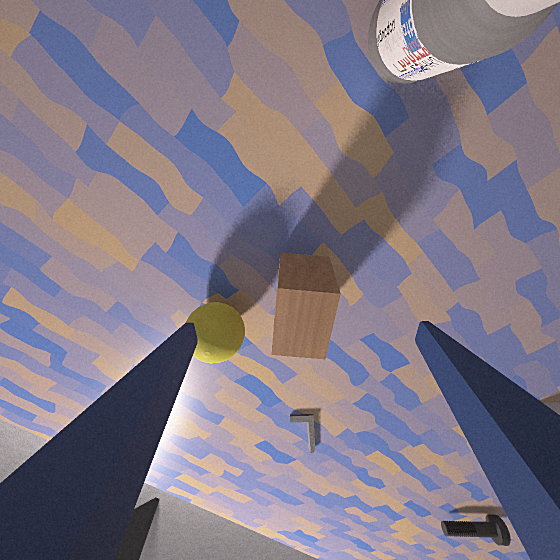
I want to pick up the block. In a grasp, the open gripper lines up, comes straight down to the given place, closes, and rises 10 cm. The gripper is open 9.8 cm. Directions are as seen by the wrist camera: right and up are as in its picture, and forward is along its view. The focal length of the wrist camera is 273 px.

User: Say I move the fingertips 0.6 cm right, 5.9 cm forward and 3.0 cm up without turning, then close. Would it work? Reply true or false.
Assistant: true

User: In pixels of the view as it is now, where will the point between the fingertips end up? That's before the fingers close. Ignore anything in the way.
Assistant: (305, 268)

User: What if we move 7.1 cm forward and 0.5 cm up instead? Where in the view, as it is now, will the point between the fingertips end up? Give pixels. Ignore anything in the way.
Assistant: (295, 305)

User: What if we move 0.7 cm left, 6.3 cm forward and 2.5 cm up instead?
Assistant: (285, 276)
